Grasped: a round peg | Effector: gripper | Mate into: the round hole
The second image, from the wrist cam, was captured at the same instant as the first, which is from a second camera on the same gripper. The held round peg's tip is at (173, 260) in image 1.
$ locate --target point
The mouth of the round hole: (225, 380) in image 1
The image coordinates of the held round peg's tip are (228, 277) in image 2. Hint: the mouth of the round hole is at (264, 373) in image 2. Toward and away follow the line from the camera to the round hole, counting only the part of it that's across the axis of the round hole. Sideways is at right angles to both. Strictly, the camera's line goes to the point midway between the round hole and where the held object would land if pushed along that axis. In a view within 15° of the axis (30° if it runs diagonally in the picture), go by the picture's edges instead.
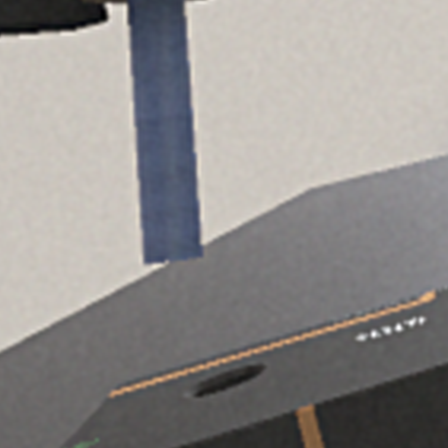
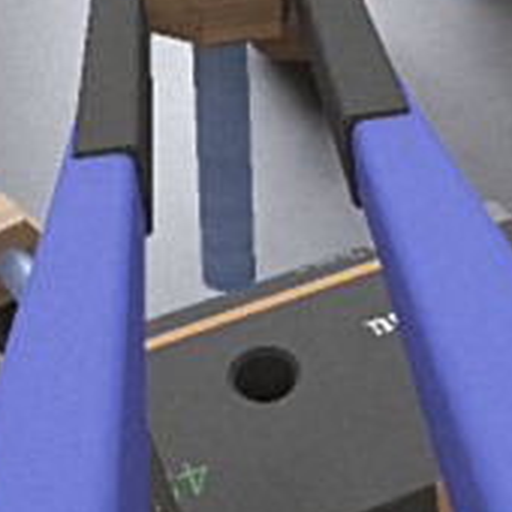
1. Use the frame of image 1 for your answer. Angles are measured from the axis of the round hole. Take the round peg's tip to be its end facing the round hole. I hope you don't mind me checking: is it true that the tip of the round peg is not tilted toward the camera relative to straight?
No
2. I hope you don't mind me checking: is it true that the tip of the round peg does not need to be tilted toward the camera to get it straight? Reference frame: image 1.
Yes
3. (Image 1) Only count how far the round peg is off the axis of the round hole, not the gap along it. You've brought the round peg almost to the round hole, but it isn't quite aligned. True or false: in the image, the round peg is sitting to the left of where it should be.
True
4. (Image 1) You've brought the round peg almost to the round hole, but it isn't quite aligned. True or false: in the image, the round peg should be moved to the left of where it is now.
False
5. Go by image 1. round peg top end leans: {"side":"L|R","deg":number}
{"side":"R","deg":10}
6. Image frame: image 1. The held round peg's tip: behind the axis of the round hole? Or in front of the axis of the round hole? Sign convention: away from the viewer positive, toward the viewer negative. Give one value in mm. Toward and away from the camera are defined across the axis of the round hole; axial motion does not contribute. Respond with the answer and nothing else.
1.3
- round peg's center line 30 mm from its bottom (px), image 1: (158, 35)
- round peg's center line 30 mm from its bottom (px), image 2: (220, 65)
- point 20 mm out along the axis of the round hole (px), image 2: (246, 256)
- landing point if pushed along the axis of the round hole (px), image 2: (244, 377)
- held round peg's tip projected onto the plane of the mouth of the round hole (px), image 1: (205, 385)
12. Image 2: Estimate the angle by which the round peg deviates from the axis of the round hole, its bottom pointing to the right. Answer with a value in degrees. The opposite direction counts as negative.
-6
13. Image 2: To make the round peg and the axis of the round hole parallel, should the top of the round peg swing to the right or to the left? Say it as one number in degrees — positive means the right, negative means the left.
-6
